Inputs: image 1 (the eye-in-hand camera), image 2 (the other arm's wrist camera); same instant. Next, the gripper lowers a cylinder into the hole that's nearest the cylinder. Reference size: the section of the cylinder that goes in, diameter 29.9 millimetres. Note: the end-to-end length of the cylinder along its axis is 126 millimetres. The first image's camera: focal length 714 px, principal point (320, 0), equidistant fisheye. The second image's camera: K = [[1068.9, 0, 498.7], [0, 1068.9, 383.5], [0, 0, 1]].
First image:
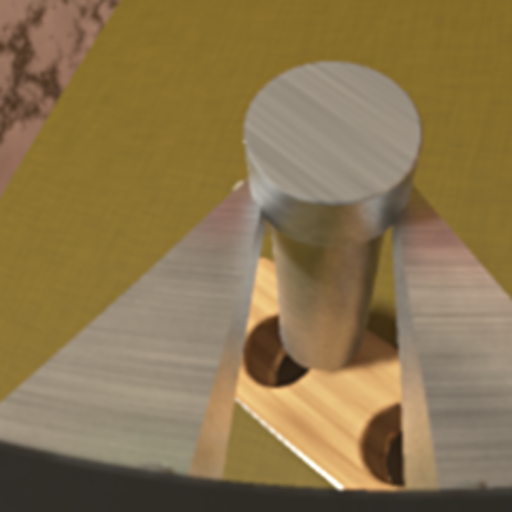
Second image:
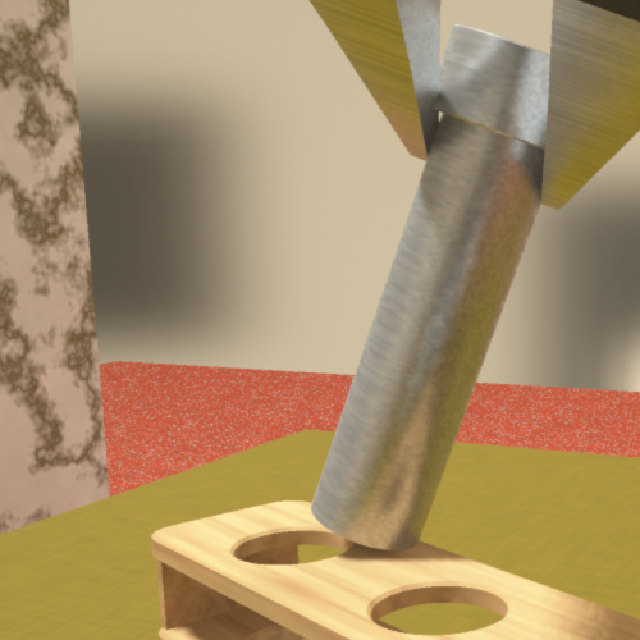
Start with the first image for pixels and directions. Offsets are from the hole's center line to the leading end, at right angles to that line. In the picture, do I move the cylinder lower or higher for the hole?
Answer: Move it lower in the picture.
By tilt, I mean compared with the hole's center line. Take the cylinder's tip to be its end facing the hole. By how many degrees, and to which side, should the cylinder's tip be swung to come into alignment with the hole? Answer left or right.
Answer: 21 degrees, right
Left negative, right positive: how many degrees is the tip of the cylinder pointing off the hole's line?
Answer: -21°
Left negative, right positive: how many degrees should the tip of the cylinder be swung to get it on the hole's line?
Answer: 21°
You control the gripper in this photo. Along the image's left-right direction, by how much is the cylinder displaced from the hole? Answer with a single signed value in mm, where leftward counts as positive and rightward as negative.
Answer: -19 mm
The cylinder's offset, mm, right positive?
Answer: 19 mm
